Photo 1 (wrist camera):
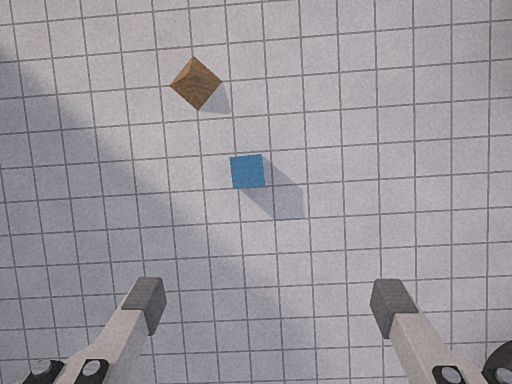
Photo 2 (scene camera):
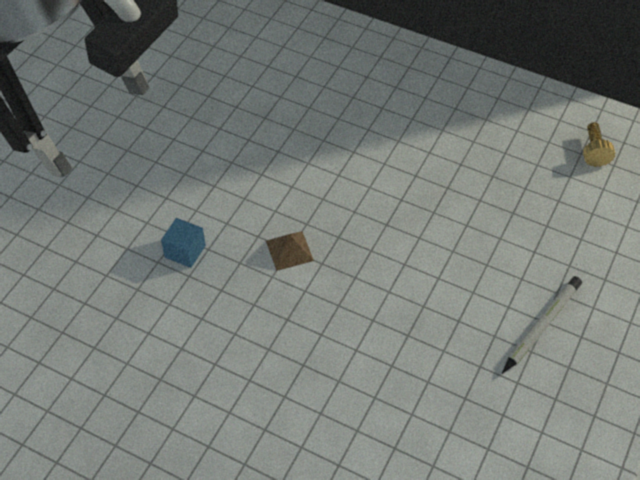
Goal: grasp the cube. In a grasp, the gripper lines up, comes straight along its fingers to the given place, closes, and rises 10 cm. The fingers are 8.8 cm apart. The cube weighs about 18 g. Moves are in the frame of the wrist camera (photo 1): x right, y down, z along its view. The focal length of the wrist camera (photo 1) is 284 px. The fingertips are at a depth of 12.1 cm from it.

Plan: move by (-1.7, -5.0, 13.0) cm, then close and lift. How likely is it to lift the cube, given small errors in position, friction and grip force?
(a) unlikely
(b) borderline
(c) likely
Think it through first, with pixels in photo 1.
Open fingertips: (193, 183) and (292, 183)
Their height above the table: 1.7 cm
Way in: clear.
The fingers overlap it by 1.1 cm from their tips.
Width at the pads: 2.6 cm
Once gripped, the pads press on it head-on.
Weight: about 18 g
Center of mass: (248, 171)
The pads can hold that.
Answer: c
